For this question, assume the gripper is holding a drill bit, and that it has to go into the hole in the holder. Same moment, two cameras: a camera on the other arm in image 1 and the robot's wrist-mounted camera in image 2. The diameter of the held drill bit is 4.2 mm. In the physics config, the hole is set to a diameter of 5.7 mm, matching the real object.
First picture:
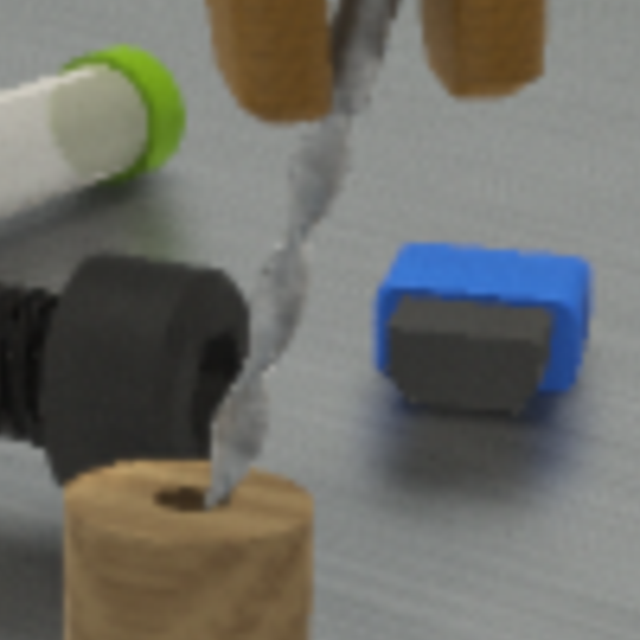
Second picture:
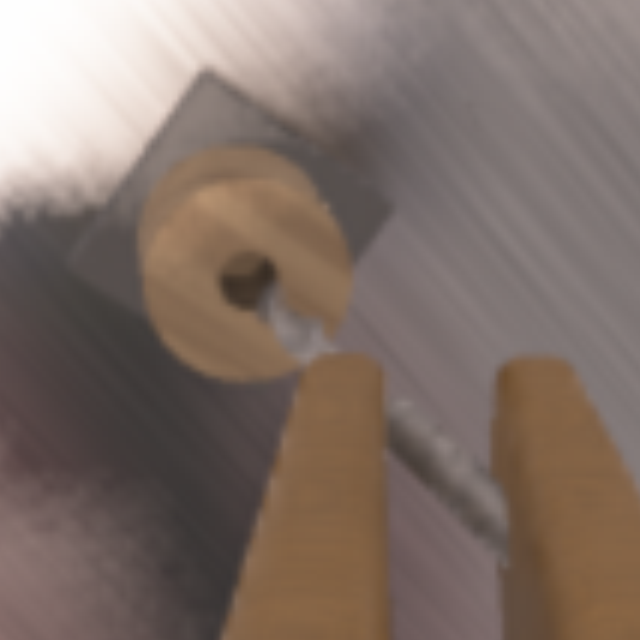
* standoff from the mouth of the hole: 0.4 mm
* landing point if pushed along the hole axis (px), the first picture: (217, 506)
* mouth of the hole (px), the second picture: (249, 281)

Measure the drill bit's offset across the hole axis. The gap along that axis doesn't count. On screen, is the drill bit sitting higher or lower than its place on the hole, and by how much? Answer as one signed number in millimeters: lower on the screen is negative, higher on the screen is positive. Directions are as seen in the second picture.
-1.9 mm
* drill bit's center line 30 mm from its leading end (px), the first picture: (331, 124)
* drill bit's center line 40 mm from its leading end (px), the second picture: (440, 464)
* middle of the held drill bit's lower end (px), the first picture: (217, 501)
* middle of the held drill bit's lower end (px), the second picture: (268, 301)

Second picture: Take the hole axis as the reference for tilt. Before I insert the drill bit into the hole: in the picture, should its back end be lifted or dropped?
Lifted

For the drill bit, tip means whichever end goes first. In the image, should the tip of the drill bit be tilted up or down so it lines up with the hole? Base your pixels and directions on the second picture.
down
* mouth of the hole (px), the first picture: (189, 499)
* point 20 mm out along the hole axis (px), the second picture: (267, 335)

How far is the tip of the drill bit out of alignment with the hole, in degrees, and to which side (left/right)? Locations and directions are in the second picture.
14.1 degrees, left
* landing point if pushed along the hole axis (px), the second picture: (268, 300)
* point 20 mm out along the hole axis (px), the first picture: (192, 238)

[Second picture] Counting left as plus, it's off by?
-1.8 mm

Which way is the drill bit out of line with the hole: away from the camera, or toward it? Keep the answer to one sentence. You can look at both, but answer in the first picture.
It is out of line toward the camera.

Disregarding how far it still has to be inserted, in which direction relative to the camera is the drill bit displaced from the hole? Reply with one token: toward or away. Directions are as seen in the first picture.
toward
